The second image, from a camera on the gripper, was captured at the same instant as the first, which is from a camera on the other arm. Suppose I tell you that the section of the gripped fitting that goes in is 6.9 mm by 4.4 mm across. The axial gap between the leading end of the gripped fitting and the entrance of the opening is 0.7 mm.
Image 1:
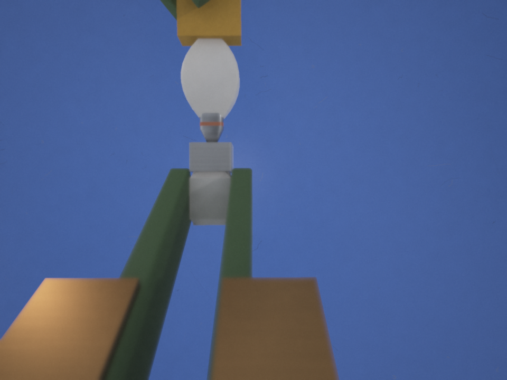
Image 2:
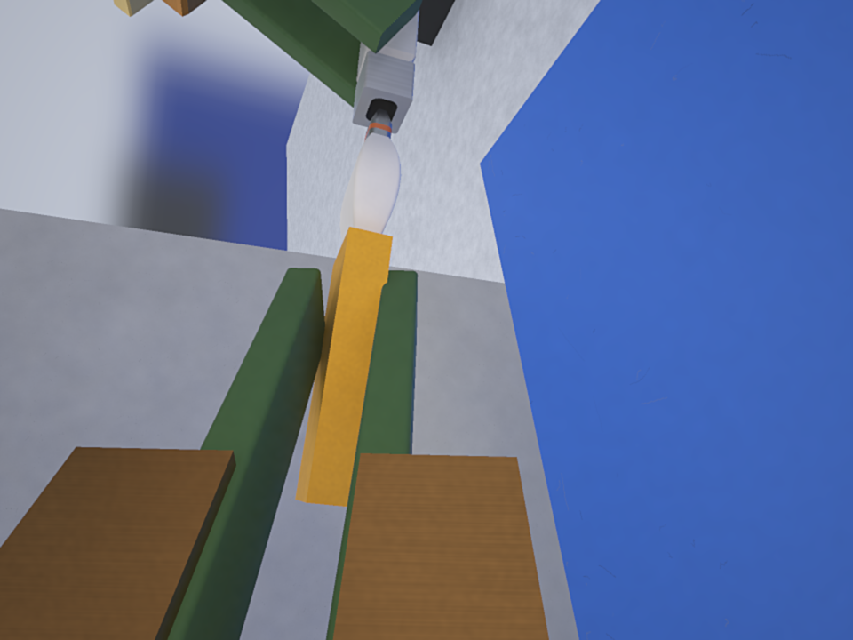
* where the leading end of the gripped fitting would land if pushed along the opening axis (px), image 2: (381, 111)
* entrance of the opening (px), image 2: (381, 111)
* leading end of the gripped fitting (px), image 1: (212, 142)
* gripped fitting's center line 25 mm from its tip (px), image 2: (364, 226)

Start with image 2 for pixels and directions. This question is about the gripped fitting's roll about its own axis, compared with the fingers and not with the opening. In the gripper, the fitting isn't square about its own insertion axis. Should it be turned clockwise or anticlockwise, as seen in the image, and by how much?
anticlockwise, 16.8°
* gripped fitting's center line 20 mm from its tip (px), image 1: (211, 75)
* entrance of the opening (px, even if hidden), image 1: (212, 144)

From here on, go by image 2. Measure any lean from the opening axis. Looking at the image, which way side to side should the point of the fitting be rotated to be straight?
Left

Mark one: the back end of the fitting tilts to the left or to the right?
left
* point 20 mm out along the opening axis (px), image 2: (373, 201)
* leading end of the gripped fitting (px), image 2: (381, 114)
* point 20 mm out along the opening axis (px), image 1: (212, 78)
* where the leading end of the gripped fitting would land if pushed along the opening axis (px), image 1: (212, 144)

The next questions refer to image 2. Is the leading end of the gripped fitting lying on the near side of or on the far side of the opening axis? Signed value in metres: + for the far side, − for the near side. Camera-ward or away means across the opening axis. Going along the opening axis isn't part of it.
0.0000

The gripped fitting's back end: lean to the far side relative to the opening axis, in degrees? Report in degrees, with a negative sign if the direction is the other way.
-0.9
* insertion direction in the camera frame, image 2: [0.05, -0.96, 0.29]
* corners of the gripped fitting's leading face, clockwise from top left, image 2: (378, 108), (387, 111), (384, 120), (374, 117)
